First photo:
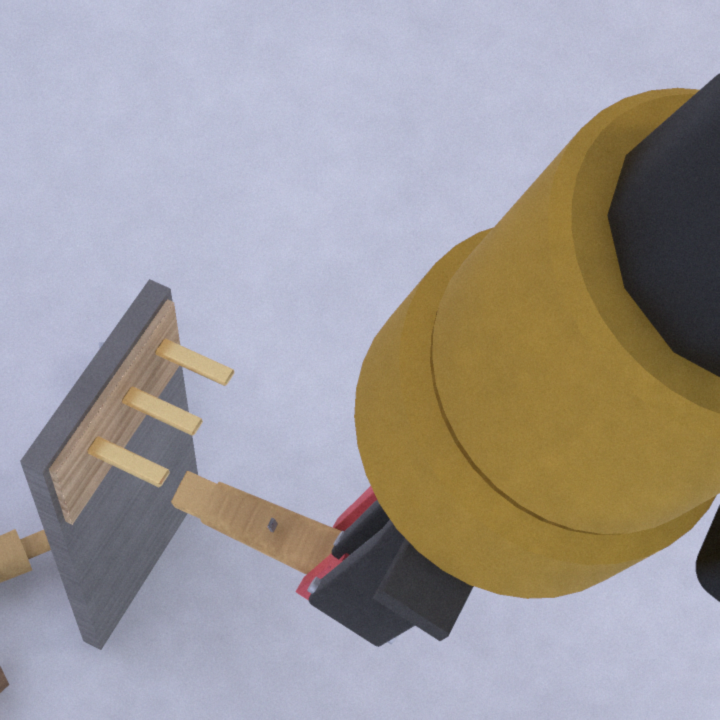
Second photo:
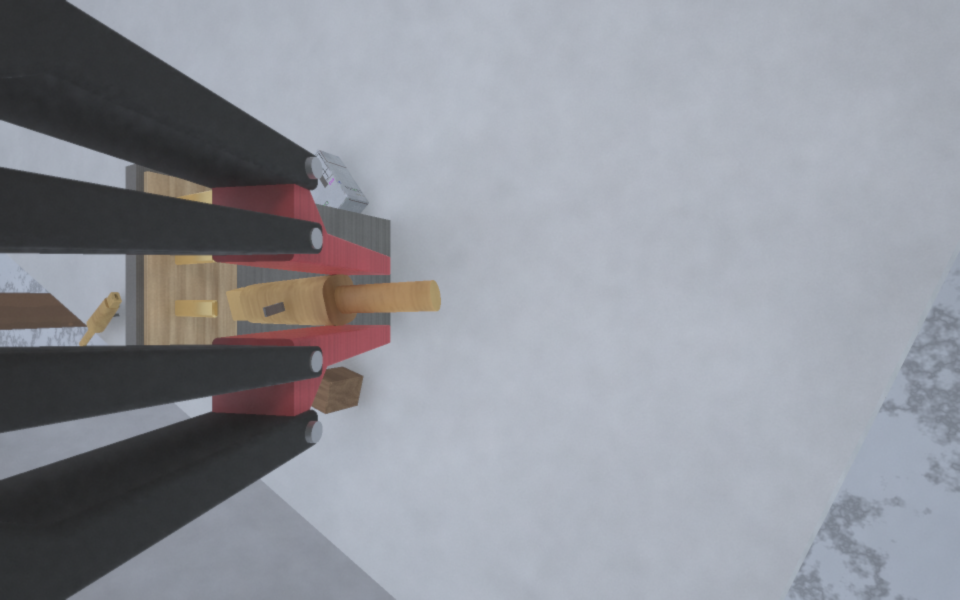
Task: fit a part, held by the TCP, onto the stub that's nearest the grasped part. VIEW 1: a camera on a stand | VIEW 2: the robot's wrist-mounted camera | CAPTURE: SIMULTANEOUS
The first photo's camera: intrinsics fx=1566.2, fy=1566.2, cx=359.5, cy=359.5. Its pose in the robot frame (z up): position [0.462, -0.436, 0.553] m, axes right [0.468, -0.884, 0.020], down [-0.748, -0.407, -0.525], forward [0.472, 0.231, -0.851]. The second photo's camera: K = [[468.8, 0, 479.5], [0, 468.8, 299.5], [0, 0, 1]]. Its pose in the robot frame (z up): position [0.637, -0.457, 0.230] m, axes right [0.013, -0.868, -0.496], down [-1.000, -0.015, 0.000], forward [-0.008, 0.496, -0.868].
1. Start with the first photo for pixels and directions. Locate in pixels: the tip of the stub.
x=165, y=479
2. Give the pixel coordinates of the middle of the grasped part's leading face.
x=180, y=488
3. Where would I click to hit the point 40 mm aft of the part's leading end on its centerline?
x=298, y=541
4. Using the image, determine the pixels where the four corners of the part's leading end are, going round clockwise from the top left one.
x=186, y=469, x=190, y=475, x=174, y=507, x=170, y=502
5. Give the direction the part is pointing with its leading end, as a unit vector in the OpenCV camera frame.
[-0.90, -0.38, 0.20]
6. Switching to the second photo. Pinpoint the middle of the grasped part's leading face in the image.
x=237, y=304
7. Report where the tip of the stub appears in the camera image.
x=216, y=308
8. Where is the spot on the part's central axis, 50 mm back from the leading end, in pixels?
x=335, y=299
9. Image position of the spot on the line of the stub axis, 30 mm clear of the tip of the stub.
x=269, y=309
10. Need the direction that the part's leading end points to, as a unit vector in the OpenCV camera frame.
[-0.87, 0.03, 0.48]
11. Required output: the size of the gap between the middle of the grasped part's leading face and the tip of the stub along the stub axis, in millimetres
4 mm
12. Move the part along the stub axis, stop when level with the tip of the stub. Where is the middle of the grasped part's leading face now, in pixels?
x=231, y=304
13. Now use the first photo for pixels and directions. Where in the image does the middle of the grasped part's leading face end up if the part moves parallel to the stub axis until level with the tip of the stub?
x=169, y=483
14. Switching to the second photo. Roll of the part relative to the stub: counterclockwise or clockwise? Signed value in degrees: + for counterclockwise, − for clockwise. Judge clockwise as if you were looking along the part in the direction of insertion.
+14
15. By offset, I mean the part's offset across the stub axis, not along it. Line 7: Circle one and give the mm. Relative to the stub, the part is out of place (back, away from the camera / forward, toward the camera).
Back, away from the camera, 6 mm
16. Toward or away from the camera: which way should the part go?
Toward the camera
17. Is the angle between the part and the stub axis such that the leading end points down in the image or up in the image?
Down
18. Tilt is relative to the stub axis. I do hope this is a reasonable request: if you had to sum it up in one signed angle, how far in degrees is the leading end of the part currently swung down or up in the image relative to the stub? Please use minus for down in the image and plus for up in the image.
-2°
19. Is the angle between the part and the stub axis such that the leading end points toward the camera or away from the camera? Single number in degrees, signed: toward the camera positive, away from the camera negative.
+1
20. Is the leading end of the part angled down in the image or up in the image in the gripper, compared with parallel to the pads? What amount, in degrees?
Down, 2°
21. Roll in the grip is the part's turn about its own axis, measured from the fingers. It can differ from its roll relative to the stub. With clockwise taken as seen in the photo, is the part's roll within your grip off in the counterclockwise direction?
Yes
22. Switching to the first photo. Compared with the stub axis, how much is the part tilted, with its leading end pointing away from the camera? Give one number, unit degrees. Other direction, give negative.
-1
